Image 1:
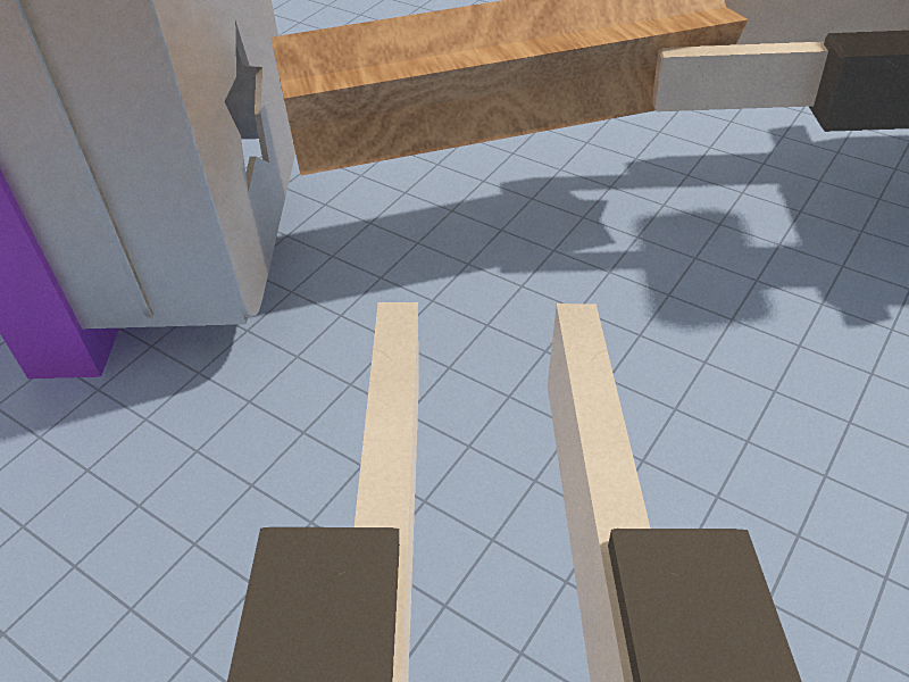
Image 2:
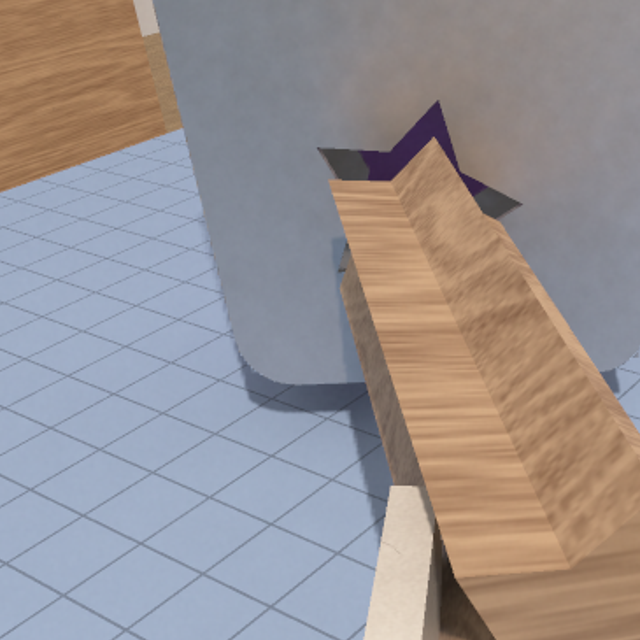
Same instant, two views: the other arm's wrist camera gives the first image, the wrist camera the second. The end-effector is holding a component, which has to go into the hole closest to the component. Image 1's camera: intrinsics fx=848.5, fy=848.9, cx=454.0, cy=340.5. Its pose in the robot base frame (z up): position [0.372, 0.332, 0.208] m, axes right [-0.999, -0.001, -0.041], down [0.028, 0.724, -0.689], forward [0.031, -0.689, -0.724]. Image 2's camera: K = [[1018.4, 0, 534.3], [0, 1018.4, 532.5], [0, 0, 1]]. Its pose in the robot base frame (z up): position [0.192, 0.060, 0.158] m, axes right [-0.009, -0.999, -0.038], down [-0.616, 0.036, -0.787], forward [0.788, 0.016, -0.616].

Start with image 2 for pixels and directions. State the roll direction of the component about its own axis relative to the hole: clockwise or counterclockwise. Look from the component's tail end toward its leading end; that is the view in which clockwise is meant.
clockwise
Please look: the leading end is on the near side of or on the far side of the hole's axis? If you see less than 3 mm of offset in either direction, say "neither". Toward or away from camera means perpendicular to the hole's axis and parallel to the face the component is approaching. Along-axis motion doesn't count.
neither
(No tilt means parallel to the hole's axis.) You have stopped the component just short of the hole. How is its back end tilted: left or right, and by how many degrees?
Right, 14°
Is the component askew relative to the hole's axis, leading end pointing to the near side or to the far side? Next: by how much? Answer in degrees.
5° to the far side
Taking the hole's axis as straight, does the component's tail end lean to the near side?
yes
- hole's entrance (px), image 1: [249, 110]
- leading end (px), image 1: [286, 110]
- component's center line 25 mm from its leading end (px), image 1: [363, 97]
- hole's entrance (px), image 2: [414, 208]
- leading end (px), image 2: [409, 229]
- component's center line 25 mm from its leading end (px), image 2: [428, 269]
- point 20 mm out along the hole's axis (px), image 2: [407, 239]
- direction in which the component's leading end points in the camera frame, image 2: [-0.26, -0.59, 0.77]
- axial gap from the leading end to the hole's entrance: 11.9 mm
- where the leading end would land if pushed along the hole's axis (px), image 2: [413, 211]
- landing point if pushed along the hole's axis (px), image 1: [249, 112]
